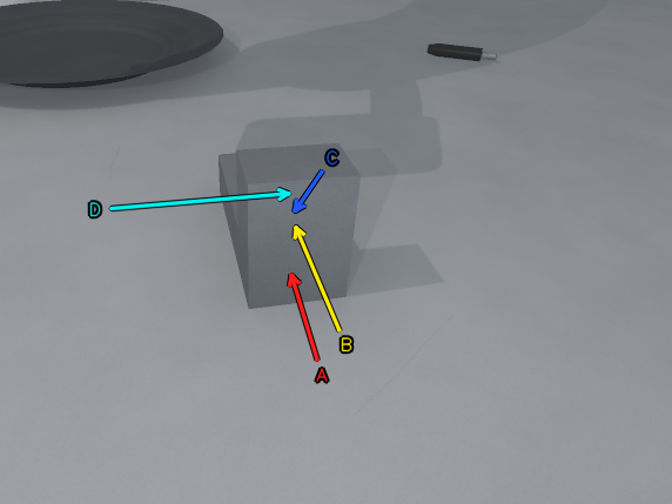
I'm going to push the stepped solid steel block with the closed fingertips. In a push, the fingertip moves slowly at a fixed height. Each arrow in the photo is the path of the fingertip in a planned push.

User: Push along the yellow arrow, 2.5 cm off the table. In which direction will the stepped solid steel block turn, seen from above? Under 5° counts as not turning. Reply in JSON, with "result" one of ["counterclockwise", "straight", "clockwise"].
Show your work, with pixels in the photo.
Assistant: The push goes from (339, 330) to (295, 227).
In the photo, it goes mostly up.
The center of mass is at (280, 213). Projected to the push's height, it's at (281, 192).
The push's line passes through the center of mass.
Pushing up, through the center of mass, slides it with almost no turn.
Answer: {"result": "straight"}
